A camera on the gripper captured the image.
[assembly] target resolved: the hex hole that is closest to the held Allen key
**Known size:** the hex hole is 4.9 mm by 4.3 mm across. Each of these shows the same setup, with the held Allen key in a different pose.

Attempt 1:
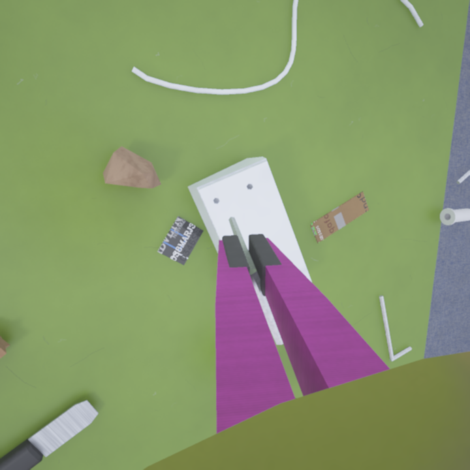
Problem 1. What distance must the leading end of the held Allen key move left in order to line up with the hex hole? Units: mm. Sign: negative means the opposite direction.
+6
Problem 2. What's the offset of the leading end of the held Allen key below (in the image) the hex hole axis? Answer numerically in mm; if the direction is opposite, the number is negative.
-2
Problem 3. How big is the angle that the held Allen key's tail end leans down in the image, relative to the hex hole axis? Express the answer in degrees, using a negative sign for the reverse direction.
0
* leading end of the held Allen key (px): (232, 219)
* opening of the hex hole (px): (216, 200)
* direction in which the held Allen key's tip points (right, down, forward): [-0.10, -0.29, 0.95]

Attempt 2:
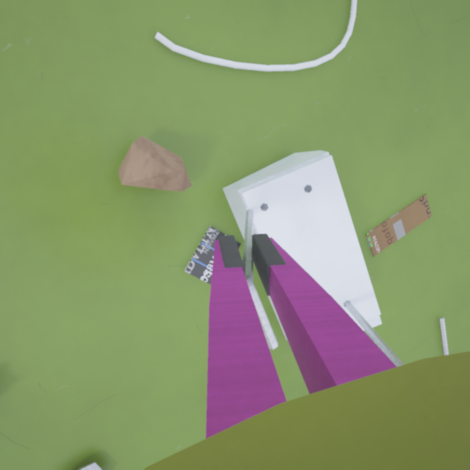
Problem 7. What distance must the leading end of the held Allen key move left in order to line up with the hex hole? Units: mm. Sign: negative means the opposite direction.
-8
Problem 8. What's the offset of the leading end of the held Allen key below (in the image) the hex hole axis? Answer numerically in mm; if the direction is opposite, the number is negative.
+2
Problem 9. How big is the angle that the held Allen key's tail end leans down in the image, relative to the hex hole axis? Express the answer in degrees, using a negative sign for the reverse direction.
+5
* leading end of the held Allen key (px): (250, 212)
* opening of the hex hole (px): (264, 207)
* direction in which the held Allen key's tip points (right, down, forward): [0.05, -0.37, 0.93]
